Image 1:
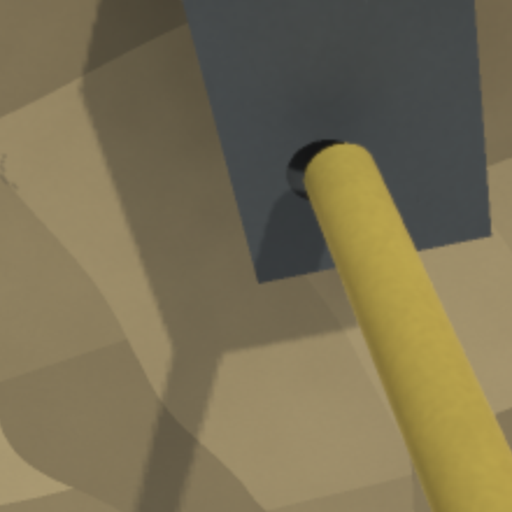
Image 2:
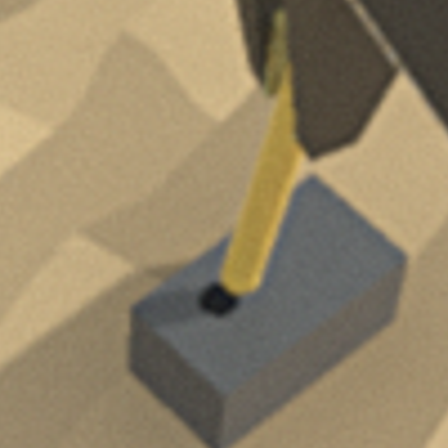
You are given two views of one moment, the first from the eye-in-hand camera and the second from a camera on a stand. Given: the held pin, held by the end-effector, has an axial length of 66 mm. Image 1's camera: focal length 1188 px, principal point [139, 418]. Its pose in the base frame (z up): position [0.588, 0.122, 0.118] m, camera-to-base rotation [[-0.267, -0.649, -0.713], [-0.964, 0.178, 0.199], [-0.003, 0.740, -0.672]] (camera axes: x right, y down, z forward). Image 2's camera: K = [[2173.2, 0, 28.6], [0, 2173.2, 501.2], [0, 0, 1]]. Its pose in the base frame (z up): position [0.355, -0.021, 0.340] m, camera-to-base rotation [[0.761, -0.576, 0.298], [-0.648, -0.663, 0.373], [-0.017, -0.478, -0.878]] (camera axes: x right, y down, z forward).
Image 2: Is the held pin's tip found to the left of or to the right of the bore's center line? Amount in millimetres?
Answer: right, 3 mm
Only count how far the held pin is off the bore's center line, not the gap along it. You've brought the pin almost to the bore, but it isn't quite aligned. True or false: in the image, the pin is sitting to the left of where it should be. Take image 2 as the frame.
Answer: False
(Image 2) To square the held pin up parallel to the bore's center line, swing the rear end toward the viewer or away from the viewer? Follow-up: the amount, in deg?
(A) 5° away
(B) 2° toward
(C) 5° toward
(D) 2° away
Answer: A
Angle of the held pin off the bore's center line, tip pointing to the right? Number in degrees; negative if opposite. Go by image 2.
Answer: -6
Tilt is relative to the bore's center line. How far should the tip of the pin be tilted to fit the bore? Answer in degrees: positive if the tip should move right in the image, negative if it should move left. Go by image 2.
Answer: +6°
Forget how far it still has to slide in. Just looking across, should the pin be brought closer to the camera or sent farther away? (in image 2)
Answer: closer
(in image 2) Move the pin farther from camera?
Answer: No
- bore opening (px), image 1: [324, 171]
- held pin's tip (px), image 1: [339, 174]
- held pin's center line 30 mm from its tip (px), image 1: [435, 398]
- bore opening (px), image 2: [218, 299]
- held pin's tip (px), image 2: [240, 276]
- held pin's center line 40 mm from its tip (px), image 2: [281, 153]
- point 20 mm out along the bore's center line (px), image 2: [225, 232]
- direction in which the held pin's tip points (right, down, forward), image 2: [-0.07, 0.39, 0.92]
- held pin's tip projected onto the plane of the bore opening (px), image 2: [238, 293]
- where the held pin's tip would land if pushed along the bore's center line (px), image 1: [333, 140]
